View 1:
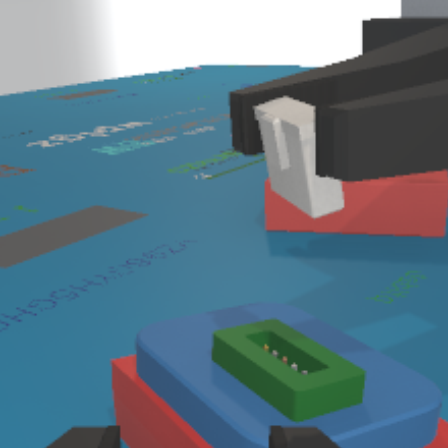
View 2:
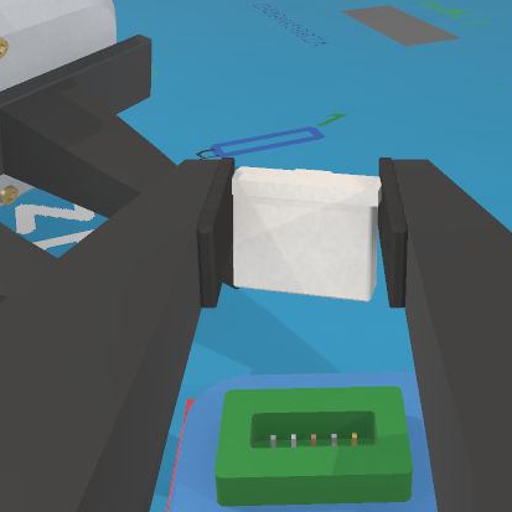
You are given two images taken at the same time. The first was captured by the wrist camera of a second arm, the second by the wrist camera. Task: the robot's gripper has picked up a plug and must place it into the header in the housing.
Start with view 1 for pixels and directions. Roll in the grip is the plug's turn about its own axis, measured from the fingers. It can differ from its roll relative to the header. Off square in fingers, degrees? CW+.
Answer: +13°
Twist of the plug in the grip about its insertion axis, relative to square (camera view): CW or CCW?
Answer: CW
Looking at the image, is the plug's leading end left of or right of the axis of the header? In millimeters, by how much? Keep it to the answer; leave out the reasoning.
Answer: Right, 2 mm
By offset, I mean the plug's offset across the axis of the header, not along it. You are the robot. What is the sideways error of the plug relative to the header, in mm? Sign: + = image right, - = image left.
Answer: +2 mm
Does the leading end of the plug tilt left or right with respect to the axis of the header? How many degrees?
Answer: Right, 13 degrees
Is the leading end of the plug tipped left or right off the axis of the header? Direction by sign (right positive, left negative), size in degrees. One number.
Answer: 13
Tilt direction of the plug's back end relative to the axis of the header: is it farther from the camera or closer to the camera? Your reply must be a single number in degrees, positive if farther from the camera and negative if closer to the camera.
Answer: -9
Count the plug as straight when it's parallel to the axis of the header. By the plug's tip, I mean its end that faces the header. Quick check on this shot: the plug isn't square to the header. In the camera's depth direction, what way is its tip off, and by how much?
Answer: Away from the camera, 9°
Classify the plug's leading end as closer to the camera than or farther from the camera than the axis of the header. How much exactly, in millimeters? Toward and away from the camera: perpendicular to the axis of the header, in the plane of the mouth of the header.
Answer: 0 mm
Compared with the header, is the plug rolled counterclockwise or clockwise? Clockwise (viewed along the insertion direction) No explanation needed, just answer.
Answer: Clockwise
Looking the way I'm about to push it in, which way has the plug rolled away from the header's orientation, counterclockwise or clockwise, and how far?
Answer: Clockwise, 14°.
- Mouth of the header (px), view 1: (285, 350)
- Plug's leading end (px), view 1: (306, 199)
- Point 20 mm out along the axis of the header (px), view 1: (292, 243)
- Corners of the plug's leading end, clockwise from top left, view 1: (271, 190), (299, 181), (346, 208), (313, 219)
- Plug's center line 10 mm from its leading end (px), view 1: (296, 139)
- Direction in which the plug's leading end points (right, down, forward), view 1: [0.22, 0.84, 0.50]
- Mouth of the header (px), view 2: (313, 428)
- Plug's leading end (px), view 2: (305, 286)
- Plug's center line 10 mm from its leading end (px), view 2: (305, 212)
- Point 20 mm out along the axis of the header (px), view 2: (312, 322)
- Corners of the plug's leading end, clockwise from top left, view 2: (246, 270), (376, 284), (370, 303), (232, 287)
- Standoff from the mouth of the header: 27 mm
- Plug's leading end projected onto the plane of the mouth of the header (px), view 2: (307, 437)
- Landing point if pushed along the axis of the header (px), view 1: (294, 351)
